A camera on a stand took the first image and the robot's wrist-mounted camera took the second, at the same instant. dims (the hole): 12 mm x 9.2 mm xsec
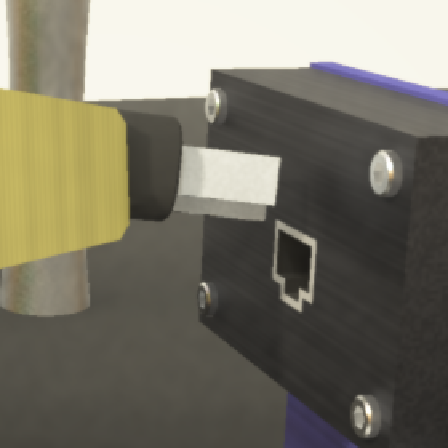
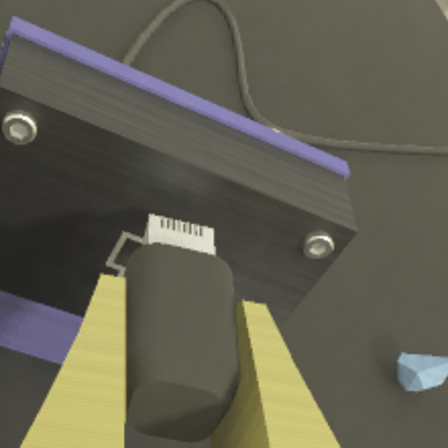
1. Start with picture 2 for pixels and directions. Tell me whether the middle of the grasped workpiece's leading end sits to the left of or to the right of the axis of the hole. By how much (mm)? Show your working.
Tip at (177, 236), hole at (148, 260)
Gap along the axis ≈ 5.6 mm
Pushed straight in, it lands at (177, 217)
Its miss has a component of 28.5 px to the right
Scale that way ≈ 5.29 px/mm
Offset = 28.5 / 5.29 = 5.4 mm
So: Right, 5.4 mm
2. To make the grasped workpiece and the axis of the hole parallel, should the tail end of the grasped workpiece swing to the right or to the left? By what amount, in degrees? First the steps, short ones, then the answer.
Tip at (177, 236)
30 mm back along its center line: (175, 337)
If it were straight, that would be at (178, 359)
The difference has a component of 3.1 px to the left
At about 6.52 px/mm, that's 3.1 / 6.52 = 0.5 mm
Its tail end leans asin(0.5 / 30) = 1° that way, so its tip points to the right
So: Right, 1°
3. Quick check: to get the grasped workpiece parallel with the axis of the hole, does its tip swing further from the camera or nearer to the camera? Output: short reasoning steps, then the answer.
If it were straight, the grasped workpiece would be seen about 39° from end-on
It's seen about 30° from end-on
Its tail end leans 39 - 30 = 9° nearer to the camera, so its tip points further from the camera
So: Nearer
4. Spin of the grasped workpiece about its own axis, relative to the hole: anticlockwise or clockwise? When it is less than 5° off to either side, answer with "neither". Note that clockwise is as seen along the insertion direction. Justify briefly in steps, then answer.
Across its tip, its midline runs from (145, 229) to (208, 243)
Matched to the hole, that would run from (147, 224) to (205, 248)
So it's rolled about 11° anticlockwise
So: Anticlockwise
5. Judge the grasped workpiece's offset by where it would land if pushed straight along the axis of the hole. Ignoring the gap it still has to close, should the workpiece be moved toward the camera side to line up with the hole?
No
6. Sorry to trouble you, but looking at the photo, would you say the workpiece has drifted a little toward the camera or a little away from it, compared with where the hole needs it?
toward
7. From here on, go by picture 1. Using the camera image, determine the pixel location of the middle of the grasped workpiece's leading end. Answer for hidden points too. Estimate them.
(264, 182)
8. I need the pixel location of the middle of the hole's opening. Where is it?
(293, 260)
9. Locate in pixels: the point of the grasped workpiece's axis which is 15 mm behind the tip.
(163, 170)
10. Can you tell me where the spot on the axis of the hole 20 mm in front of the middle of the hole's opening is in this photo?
(164, 267)
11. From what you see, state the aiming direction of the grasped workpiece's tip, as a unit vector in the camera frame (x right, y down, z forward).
[0.97, 0.08, 0.24]
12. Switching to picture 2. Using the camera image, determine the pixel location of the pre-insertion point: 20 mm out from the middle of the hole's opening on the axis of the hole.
(145, 334)
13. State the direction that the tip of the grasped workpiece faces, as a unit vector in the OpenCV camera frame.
[0.01, -0.61, 0.79]
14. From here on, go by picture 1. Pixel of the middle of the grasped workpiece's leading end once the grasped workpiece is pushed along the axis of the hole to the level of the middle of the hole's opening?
(300, 180)
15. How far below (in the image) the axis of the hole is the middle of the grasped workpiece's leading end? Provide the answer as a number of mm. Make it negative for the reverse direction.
-11.4
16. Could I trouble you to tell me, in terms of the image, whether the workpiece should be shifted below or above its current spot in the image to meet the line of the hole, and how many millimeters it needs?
Below, 11.4 mm
